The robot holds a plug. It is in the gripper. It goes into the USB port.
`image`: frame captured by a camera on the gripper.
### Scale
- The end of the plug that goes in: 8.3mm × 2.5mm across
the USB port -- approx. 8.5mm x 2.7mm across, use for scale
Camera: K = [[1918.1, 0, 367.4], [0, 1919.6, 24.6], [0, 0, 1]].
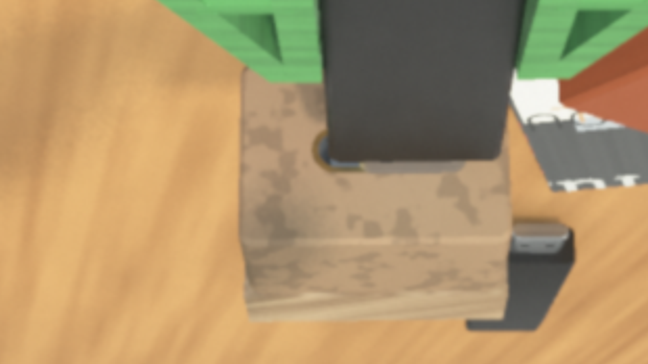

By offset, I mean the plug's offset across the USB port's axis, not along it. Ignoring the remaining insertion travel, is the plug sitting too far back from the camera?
No.
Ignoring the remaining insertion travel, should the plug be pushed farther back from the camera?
Yes.
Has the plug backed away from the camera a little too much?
No
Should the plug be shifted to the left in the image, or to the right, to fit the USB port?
It should be shifted to the left.
